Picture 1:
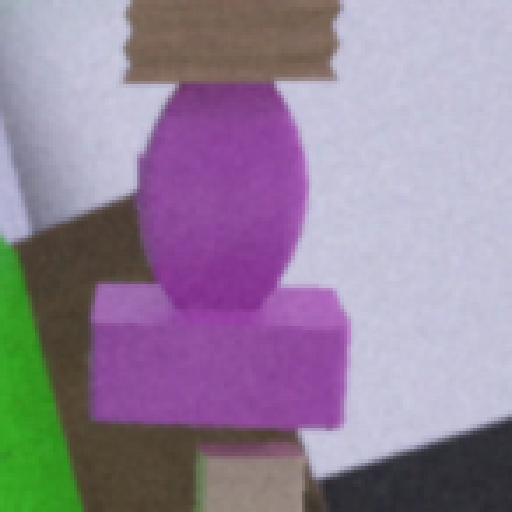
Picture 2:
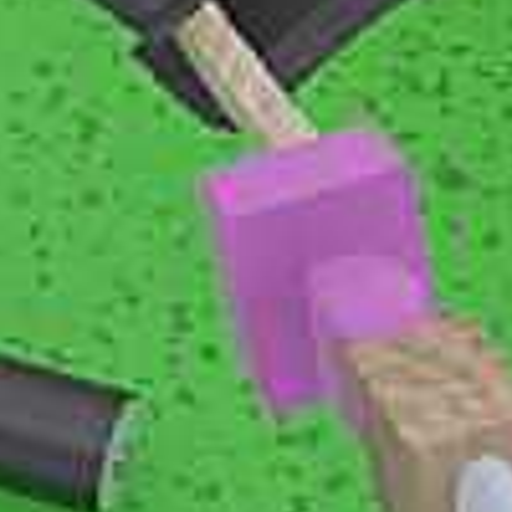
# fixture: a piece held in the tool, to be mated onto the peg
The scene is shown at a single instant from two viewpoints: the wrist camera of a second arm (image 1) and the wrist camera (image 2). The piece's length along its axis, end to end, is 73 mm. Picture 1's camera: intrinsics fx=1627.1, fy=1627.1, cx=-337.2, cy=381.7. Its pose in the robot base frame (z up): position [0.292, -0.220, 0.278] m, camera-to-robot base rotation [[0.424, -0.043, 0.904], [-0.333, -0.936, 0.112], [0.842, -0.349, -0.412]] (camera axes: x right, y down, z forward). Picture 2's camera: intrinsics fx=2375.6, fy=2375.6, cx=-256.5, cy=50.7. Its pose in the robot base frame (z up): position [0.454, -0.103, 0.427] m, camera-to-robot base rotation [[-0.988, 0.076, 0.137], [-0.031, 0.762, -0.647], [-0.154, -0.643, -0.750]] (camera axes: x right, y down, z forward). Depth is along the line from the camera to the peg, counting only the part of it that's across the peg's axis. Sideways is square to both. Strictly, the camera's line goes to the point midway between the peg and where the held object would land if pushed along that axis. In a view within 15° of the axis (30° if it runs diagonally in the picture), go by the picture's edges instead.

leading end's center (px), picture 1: (211, 401)
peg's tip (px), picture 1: (250, 449)
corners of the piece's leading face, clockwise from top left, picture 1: (95, 374), (327, 381), (345, 432), (88, 422)
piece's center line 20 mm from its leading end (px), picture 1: (222, 164)
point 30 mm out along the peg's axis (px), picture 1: (269, 83)
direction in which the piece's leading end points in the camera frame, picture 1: [0.04, 0.97, 0.26]
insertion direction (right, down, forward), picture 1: [0.04, 0.97, 0.26]
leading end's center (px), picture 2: (304, 244)
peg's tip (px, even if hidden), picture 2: (315, 185)
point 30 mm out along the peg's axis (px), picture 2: (453, 371)
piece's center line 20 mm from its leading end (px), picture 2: (390, 369)
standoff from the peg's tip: 3.3 mm
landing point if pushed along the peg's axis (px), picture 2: (291, 226)
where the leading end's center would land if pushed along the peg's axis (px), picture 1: (209, 438)
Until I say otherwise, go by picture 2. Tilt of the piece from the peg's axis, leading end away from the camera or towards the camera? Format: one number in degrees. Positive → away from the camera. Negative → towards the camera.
0
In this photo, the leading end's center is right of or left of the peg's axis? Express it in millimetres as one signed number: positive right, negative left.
-3.7
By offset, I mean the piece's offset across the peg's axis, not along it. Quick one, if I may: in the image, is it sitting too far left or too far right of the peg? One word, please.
left
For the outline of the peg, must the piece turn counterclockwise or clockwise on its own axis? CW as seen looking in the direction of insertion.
counterclockwise
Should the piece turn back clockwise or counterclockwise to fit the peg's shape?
counterclockwise
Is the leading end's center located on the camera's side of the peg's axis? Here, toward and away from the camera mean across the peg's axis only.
no
